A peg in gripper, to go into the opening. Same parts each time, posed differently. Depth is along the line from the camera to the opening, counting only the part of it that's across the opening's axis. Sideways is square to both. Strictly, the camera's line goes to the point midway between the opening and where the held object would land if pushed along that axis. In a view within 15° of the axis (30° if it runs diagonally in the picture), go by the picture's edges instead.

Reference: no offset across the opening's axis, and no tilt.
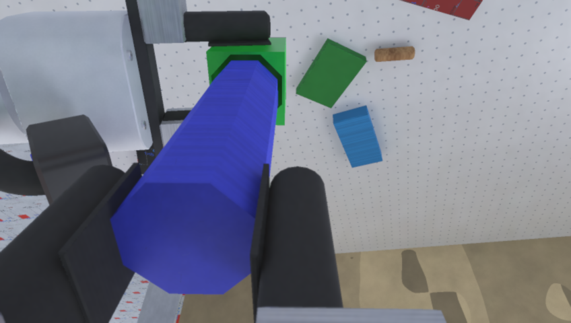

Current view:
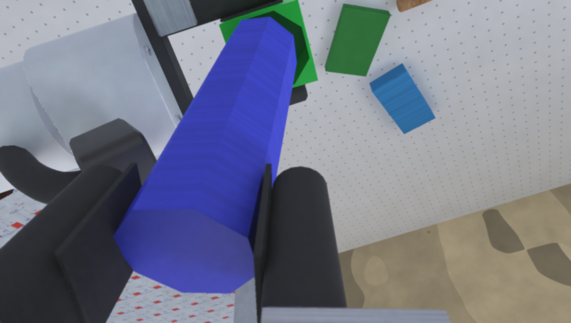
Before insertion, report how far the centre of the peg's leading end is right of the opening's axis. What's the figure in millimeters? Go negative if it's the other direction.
-3

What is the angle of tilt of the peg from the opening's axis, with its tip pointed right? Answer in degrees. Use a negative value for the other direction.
4

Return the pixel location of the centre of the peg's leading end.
(262, 52)

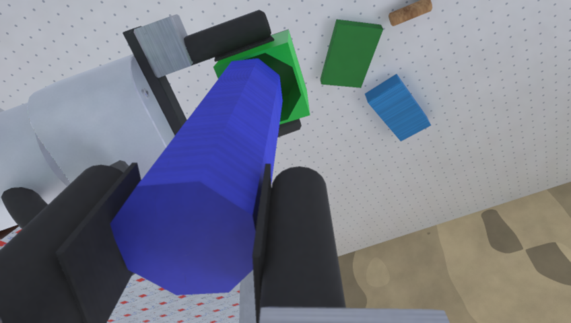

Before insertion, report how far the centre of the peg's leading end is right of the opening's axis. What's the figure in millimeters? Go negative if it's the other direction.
-6

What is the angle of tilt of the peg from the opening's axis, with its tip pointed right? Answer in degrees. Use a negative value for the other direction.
1

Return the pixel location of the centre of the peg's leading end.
(250, 91)
